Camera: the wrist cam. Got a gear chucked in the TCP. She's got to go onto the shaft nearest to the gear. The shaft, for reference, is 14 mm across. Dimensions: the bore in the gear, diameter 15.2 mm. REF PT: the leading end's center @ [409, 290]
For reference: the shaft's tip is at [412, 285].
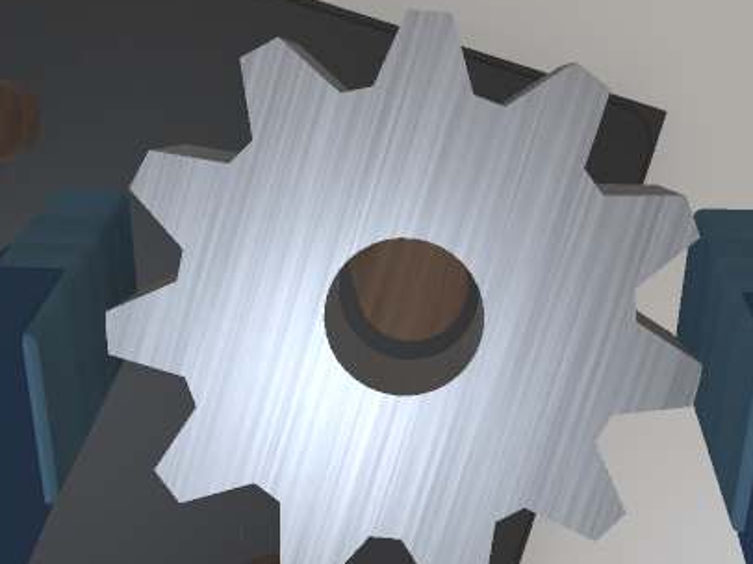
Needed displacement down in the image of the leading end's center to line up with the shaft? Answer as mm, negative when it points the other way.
2.4
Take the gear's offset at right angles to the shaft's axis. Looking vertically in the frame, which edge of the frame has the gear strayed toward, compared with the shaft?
The top edge
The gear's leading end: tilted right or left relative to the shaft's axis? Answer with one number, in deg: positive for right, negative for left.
7
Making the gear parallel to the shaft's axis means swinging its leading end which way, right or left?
left
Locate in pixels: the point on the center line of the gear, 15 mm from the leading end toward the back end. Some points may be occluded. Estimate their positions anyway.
[404, 315]
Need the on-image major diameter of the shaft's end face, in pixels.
112 px
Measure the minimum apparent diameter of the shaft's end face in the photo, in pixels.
109 px
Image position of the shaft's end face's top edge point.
[412, 230]
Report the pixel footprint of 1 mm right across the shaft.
8.0
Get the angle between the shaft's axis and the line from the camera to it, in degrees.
10°
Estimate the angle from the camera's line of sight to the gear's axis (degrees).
9°
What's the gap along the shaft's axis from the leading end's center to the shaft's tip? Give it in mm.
Unclear from nearly end-on: roughly 14 to 30 mm. A look from the side would settle it.
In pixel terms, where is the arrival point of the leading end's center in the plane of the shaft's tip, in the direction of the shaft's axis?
[395, 266]
